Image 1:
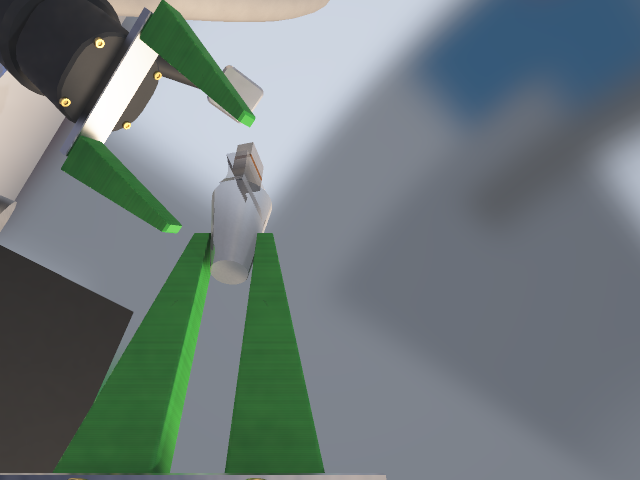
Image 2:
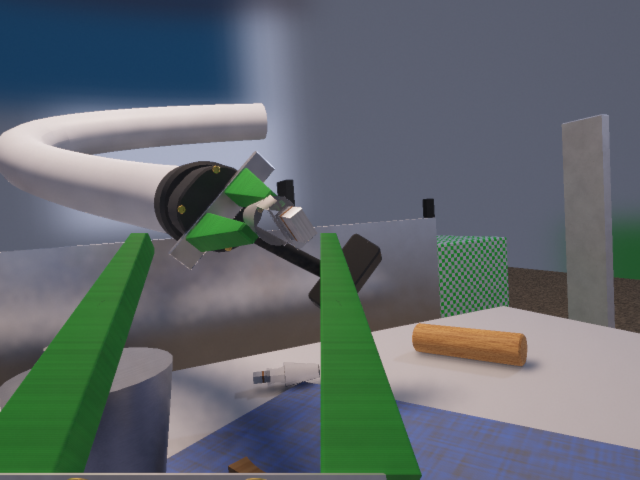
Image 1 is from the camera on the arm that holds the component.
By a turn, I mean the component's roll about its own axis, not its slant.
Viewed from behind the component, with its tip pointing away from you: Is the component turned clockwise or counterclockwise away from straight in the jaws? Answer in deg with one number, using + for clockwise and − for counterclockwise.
-13

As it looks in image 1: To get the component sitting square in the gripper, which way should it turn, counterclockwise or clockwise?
Clockwise

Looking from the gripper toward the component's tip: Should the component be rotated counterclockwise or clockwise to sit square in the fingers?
Clockwise
